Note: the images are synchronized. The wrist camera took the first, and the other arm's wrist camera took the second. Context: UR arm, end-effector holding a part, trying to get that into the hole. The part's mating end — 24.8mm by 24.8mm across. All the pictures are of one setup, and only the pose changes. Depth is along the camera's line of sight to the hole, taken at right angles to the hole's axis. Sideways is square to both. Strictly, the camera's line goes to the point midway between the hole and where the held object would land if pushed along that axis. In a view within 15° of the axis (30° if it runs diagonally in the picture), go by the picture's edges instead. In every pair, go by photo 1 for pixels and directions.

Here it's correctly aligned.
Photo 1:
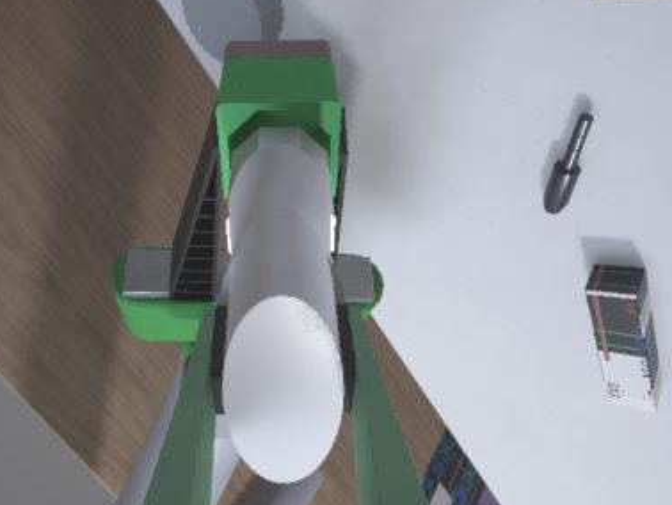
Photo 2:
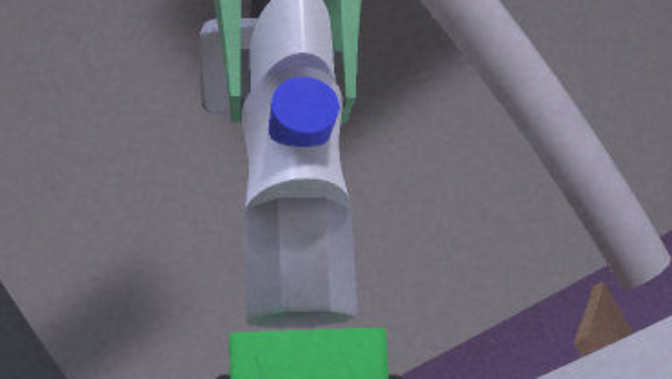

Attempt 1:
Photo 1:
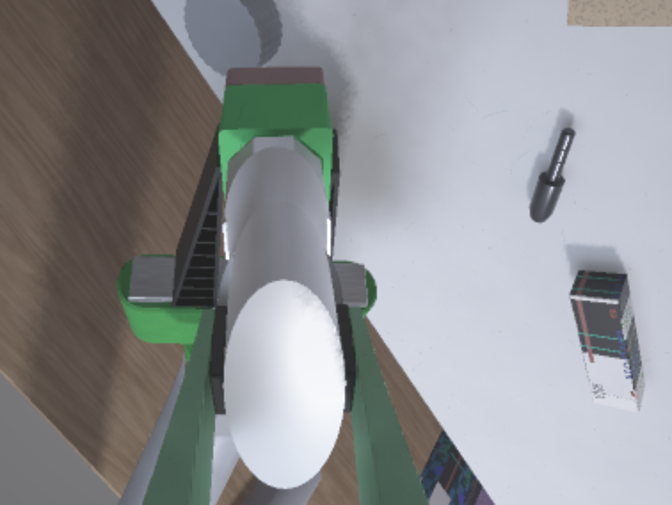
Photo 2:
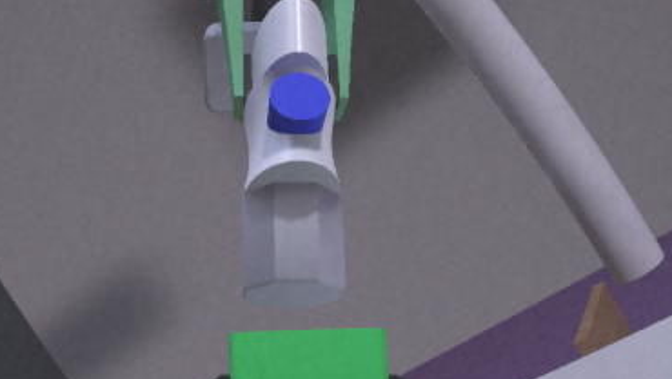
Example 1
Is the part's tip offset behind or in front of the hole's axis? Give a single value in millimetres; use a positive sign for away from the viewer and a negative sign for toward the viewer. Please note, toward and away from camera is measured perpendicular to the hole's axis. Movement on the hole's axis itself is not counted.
-9.3
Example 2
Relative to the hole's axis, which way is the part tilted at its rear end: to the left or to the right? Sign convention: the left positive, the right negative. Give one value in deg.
-1
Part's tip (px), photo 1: (274,174)

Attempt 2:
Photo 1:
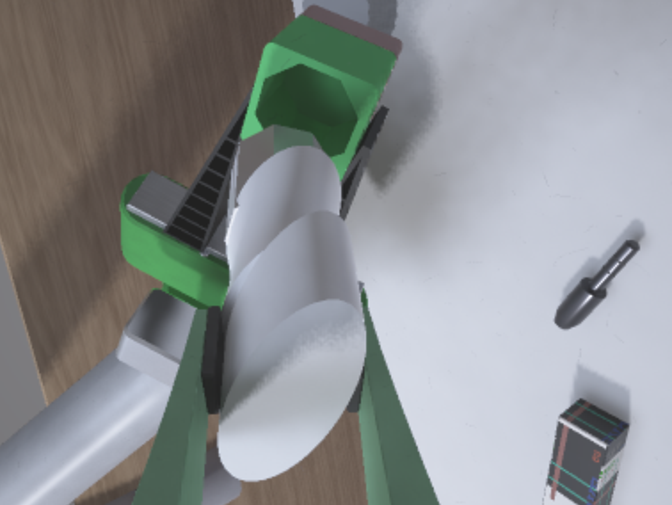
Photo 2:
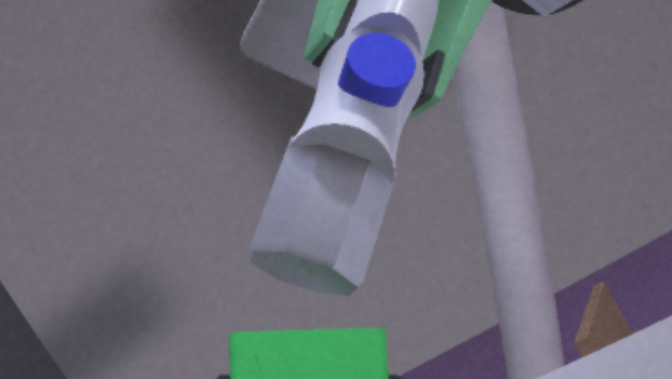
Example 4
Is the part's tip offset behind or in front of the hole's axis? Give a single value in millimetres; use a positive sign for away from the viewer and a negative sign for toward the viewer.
8.7
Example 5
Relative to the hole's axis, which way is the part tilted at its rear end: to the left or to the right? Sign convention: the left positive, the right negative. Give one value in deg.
-20
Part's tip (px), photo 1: (280,164)
